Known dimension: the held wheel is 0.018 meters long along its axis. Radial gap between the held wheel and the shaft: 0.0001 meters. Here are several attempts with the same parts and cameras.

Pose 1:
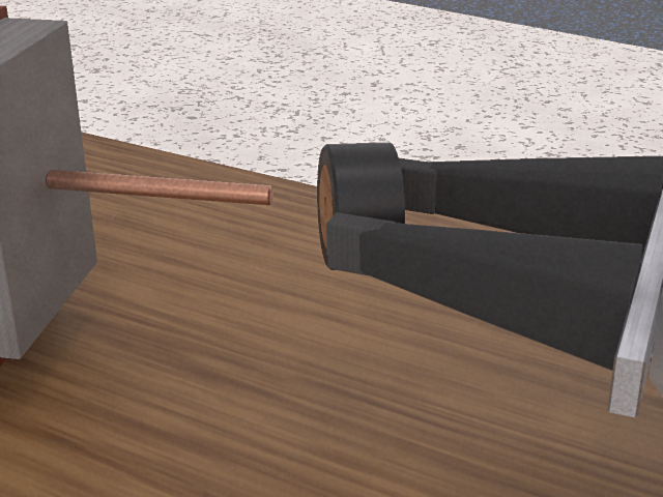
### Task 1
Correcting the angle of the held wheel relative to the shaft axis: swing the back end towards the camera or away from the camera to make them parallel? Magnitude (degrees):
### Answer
towards, 18°
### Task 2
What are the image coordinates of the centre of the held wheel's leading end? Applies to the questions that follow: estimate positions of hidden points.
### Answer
[325, 207]

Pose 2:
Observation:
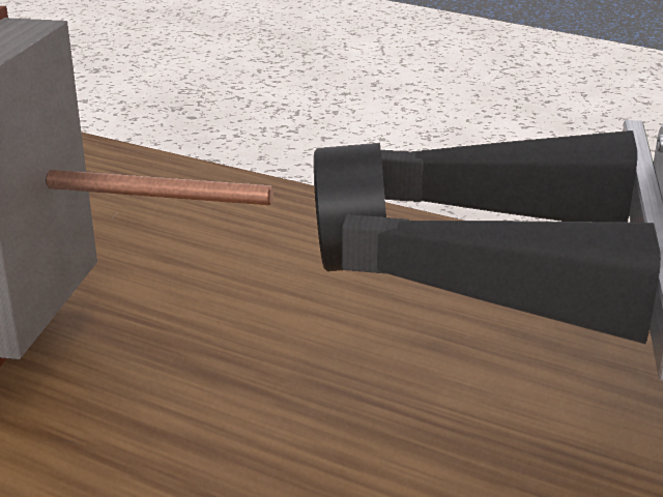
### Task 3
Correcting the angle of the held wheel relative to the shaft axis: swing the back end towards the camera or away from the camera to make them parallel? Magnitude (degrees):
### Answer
towards, 6°
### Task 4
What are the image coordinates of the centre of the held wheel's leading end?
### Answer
[319, 210]

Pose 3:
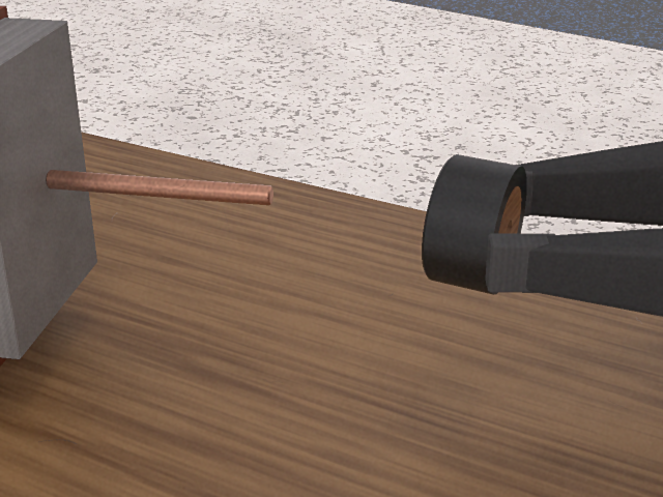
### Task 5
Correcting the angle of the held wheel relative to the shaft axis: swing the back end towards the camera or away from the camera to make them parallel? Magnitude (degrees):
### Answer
away, 13°
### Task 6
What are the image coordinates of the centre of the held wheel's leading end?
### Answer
[442, 217]
